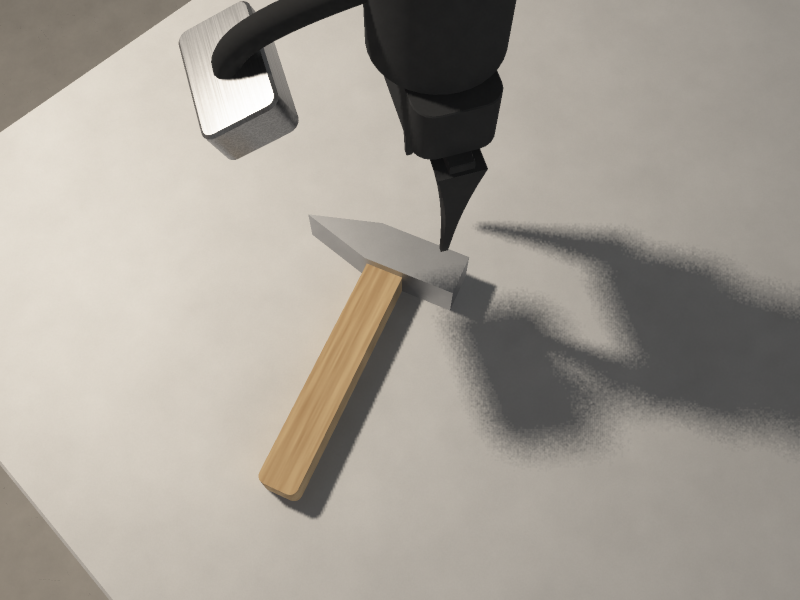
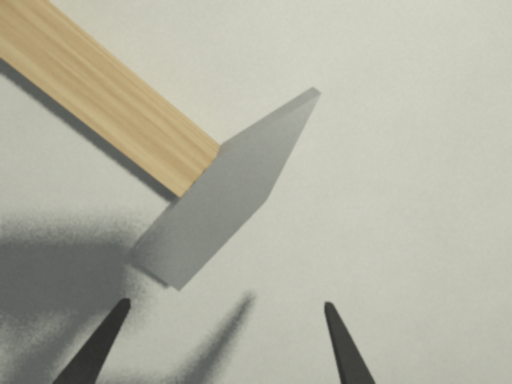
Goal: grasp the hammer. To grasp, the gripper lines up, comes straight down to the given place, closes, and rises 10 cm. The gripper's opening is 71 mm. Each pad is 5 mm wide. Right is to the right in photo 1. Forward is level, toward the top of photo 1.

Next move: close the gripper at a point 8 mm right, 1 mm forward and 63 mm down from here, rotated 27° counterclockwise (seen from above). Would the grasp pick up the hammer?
No.
